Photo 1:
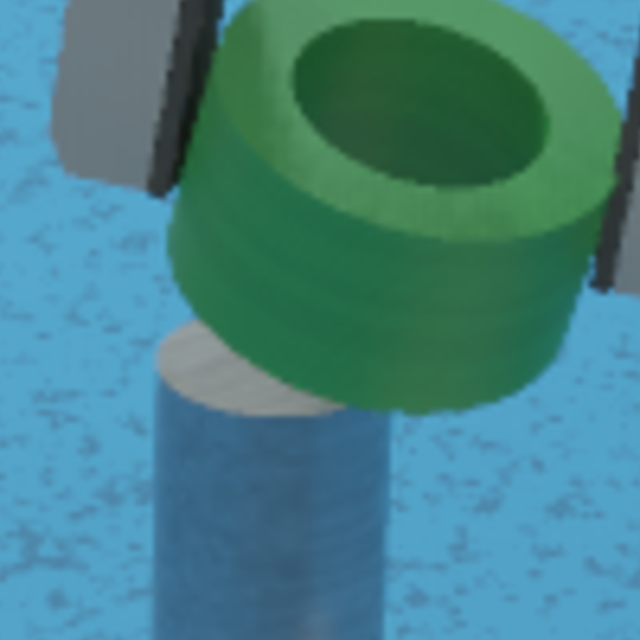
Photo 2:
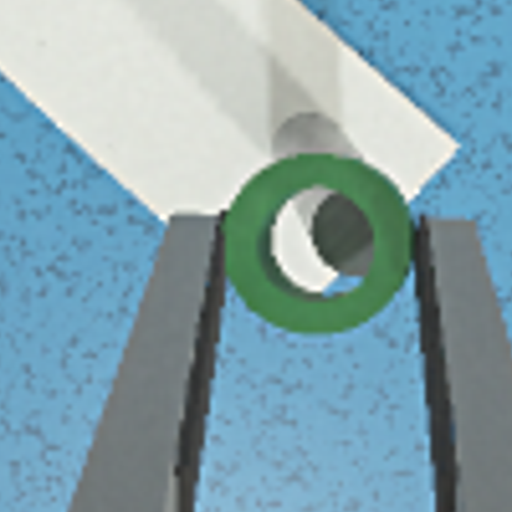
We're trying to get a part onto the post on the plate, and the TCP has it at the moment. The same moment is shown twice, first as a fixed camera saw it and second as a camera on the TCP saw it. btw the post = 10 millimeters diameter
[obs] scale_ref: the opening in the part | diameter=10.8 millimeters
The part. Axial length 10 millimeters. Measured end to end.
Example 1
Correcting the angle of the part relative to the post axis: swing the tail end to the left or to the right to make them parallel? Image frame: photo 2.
Right
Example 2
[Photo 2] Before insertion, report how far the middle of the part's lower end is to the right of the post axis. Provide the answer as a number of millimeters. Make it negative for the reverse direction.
-3.8
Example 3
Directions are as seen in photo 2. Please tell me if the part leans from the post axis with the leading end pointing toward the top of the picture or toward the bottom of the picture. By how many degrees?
Down, 11°
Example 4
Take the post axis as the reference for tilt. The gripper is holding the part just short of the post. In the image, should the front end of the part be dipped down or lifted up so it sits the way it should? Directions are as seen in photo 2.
up
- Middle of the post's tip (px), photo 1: (275, 361)
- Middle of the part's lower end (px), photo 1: (366, 280)
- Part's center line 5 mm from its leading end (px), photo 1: (394, 188)
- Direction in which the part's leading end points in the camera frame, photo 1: [-0.20, 0.75, 0.63]
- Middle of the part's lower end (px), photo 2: (328, 239)
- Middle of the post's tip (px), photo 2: (360, 230)
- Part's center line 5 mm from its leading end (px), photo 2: (321, 242)
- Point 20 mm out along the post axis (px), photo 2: (392, 279)
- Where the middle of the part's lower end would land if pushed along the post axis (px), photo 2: (323, 230)
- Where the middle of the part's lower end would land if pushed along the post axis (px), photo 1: (363, 370)
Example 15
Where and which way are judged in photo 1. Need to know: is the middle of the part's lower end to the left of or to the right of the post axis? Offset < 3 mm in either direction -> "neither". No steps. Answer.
Right
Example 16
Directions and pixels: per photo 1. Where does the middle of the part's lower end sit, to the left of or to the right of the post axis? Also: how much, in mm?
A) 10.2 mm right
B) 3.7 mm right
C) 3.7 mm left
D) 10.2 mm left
B
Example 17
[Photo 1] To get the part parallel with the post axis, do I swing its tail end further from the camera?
Yes
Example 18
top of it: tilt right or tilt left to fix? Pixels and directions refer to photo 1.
left
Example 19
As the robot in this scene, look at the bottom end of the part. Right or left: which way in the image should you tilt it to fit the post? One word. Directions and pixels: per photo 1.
right
